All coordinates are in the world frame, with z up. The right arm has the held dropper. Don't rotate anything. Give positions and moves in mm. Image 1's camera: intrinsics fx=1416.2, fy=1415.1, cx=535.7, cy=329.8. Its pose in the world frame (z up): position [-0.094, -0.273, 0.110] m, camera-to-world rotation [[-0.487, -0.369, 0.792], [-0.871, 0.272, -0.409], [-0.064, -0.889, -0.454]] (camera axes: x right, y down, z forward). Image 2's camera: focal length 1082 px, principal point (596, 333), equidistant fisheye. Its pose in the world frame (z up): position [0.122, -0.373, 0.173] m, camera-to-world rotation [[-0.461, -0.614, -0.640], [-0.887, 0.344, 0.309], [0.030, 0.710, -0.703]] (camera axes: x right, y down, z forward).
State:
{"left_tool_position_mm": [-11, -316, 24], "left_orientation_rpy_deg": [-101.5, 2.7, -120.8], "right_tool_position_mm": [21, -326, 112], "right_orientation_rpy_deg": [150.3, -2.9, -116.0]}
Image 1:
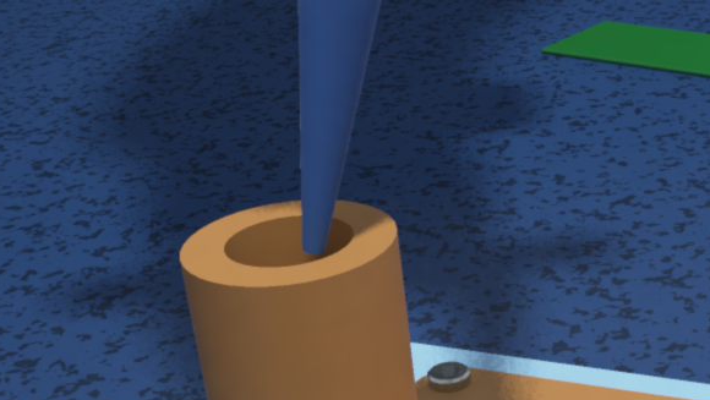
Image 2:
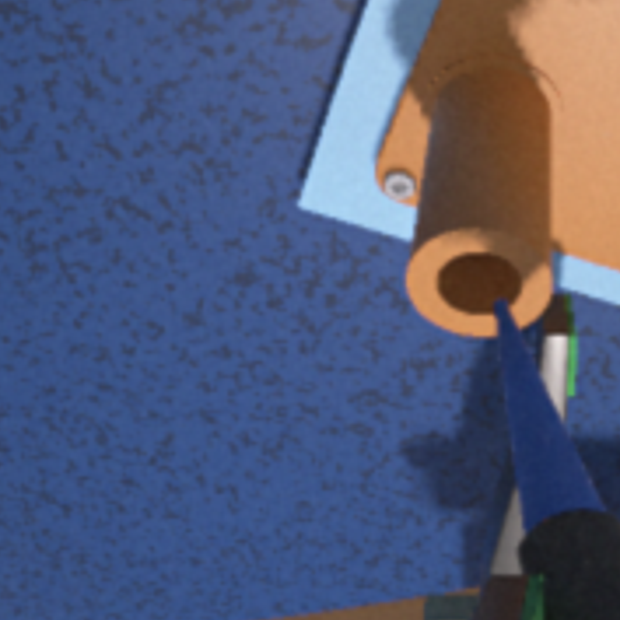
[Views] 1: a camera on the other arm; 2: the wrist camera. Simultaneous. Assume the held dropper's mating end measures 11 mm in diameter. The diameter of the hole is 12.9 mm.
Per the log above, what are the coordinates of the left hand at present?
[-11, -316, 24]
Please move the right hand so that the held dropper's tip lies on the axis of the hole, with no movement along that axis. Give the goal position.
[26, -325, 112]
